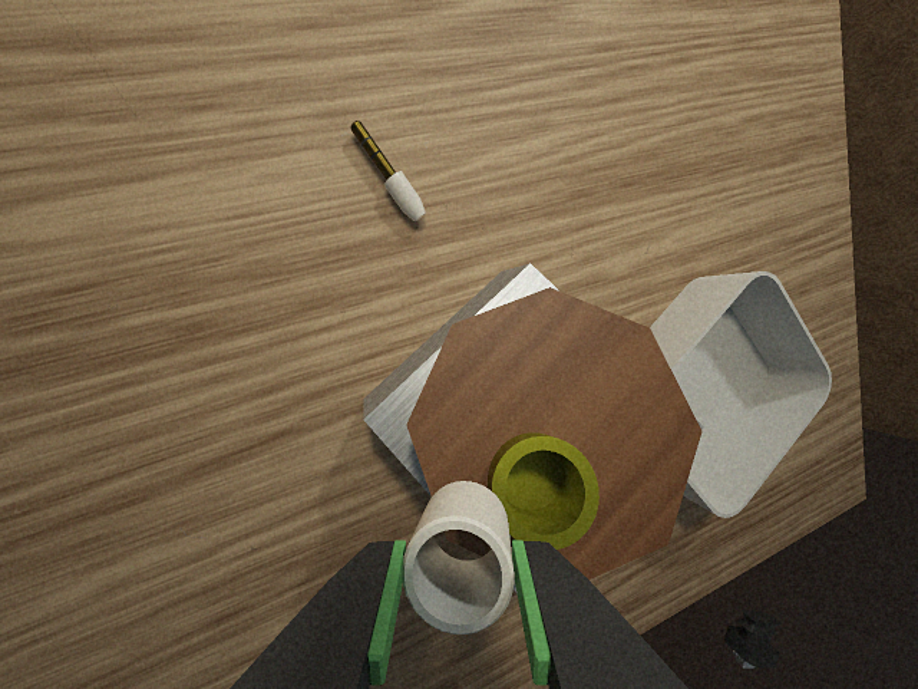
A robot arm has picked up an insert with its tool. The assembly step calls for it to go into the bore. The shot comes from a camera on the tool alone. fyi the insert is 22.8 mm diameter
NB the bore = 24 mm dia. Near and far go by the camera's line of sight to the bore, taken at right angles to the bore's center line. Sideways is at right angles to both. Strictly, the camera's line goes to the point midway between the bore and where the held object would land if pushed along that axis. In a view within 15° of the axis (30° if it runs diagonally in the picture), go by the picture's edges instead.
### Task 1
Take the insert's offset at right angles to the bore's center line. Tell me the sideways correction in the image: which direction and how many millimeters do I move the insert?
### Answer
Right, 24 mm

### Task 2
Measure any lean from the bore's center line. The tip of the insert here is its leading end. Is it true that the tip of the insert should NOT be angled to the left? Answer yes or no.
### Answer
no

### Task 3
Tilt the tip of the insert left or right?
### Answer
Left

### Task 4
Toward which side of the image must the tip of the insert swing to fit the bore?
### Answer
Left

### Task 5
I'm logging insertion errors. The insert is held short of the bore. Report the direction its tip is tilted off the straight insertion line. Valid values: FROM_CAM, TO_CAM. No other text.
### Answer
TO_CAM

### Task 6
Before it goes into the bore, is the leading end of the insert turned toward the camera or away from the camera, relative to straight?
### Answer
toward
